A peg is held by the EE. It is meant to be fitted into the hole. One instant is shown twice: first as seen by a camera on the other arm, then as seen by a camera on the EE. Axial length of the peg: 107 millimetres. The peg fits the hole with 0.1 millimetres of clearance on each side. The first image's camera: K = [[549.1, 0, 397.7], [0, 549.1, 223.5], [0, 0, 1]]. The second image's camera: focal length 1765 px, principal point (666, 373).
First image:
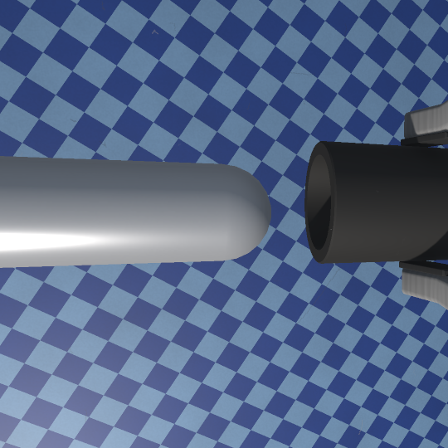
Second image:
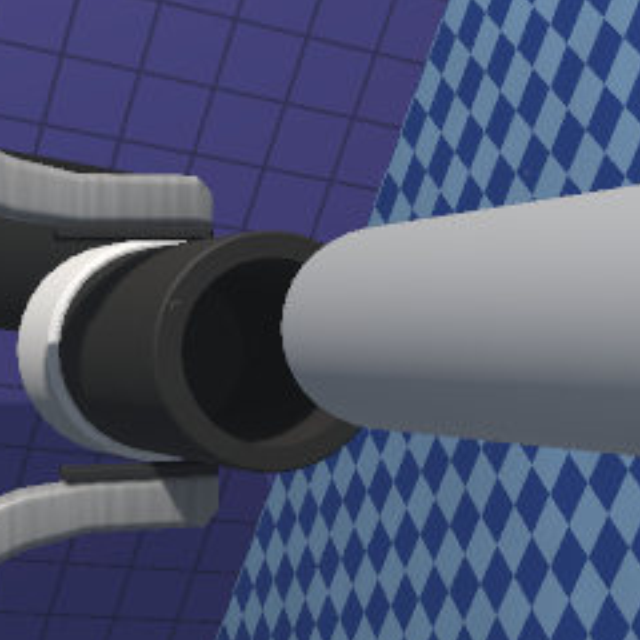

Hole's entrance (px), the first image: (318, 202)
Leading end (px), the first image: (269, 212)
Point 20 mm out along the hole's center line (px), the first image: (239, 201)
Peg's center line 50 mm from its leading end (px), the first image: (47, 212)
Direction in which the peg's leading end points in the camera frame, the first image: [0.92, -0.01, 0.40]
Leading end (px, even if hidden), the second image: (349, 329)
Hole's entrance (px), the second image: (275, 351)
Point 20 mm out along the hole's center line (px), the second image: (331, 352)
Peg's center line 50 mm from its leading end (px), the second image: (523, 324)
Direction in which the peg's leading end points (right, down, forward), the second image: [-0.52, -0.01, 0.86]
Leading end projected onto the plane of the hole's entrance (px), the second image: (316, 329)
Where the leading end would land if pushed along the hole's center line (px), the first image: (312, 212)
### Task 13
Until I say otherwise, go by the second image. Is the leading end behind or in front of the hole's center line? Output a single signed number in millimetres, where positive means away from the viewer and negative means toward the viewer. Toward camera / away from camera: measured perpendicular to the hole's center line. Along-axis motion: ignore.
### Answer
5.7
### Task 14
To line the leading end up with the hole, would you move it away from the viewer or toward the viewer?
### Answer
Toward
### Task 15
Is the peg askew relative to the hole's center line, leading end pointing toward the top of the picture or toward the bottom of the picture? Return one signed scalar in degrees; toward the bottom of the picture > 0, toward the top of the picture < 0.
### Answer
0
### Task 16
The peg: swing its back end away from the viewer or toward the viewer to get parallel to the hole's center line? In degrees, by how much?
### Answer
Away, 1°
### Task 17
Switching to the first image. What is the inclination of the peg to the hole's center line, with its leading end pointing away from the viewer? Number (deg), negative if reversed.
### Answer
1
